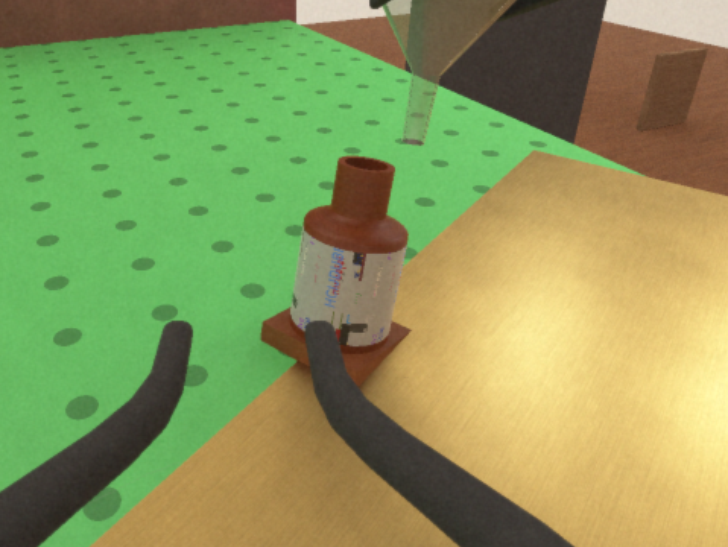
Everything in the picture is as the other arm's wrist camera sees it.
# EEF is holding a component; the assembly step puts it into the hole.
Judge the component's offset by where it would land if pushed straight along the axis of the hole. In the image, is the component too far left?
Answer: No
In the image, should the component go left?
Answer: Yes
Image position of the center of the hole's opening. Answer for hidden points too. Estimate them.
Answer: (366, 163)
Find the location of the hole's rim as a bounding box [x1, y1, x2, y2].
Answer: [344, 157, 388, 170]
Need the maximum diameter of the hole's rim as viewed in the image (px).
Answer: 44
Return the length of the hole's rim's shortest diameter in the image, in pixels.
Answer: 11
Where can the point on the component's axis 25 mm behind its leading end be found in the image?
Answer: (424, 82)
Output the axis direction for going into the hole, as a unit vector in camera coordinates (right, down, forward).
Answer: [-0.11, 0.95, 0.30]
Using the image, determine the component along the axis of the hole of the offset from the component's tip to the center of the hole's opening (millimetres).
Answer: 11.3
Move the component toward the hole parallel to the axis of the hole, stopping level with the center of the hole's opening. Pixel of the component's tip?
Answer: (407, 168)
